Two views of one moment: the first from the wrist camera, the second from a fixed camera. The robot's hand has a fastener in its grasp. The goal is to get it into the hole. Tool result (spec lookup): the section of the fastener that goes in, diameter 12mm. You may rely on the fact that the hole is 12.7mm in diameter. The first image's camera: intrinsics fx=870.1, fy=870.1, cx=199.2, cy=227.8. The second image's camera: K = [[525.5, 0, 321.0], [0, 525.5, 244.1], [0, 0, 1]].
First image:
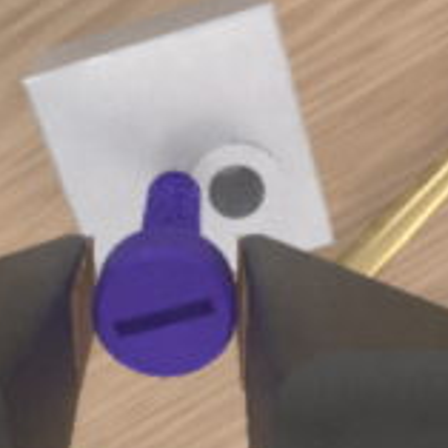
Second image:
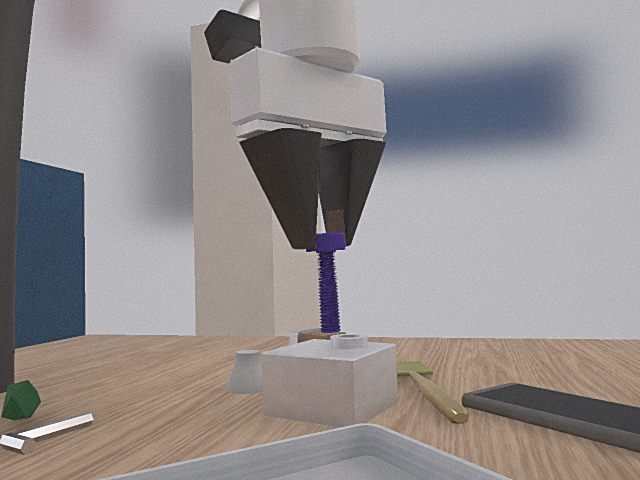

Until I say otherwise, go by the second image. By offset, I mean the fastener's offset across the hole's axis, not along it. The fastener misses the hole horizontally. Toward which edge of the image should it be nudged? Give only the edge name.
right
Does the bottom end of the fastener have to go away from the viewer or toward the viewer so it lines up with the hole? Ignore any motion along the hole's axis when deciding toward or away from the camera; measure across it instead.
away
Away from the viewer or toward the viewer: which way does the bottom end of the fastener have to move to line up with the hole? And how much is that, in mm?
9.0 mm away
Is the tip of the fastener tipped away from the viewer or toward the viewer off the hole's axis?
away
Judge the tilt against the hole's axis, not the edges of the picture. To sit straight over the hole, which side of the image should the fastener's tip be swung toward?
Left
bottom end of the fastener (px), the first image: x=174, y=195
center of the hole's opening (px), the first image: x=236, y=192
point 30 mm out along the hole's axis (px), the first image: x=250, y=245
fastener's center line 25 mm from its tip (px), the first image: x=170, y=240
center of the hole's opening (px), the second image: x=348, y=336
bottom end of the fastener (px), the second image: x=330, y=331
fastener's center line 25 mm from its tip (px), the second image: x=328, y=287
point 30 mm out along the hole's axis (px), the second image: x=347, y=285
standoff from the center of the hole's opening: 4.2 mm
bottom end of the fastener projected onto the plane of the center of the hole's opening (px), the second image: x=330, y=338
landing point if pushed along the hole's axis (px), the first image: x=173, y=188
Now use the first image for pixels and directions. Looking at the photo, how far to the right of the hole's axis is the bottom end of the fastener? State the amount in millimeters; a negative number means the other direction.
-13.4
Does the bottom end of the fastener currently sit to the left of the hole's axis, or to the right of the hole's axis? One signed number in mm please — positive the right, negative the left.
-13.4
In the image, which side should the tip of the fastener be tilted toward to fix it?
Left
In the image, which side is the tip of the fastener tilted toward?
Right
